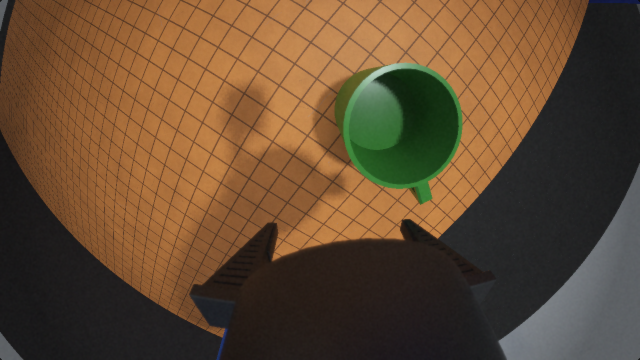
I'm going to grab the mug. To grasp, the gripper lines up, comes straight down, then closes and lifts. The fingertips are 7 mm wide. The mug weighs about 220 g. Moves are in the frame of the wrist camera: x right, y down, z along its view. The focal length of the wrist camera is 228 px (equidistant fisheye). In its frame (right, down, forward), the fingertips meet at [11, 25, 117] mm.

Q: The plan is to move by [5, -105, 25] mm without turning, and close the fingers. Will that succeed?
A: No
